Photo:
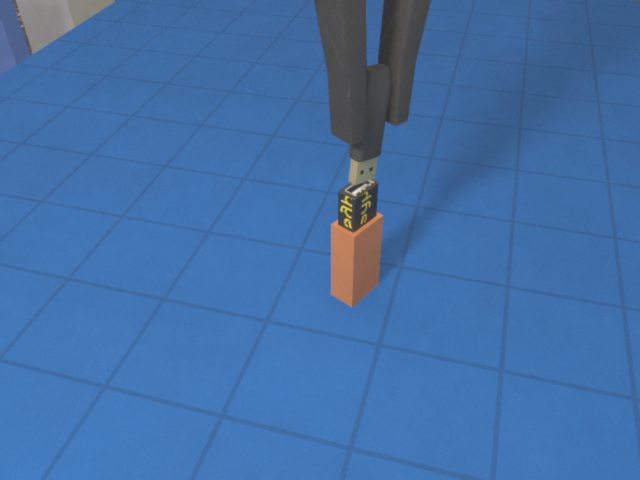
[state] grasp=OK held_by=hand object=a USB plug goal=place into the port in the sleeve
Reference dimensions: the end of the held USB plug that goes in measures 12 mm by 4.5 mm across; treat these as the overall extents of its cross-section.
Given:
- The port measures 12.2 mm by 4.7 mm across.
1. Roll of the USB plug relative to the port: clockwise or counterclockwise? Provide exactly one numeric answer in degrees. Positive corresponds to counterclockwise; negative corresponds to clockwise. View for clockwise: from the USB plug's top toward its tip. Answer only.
-10
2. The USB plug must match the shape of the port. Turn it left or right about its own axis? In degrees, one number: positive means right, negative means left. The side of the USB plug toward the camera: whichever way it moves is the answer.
10
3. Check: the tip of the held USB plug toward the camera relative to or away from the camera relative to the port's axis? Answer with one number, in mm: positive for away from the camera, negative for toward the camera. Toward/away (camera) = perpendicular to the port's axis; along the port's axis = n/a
-1
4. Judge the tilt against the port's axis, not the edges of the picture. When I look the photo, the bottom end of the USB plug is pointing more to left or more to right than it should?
left
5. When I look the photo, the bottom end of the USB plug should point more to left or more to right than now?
right
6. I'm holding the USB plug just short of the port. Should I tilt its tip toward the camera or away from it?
Away from the camera.
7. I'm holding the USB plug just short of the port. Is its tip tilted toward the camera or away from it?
Toward the camera.
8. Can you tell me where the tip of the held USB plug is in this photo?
[361, 180]
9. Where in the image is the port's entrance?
[358, 186]
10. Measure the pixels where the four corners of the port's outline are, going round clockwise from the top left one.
[345, 190], [362, 178], [371, 182], [353, 194]
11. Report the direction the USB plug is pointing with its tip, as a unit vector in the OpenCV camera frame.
[-0.07, 0.81, 0.58]
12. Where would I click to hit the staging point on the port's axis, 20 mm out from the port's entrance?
[359, 147]
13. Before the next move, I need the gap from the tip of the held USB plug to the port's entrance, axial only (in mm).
4
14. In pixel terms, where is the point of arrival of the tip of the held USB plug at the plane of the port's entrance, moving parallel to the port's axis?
[361, 187]
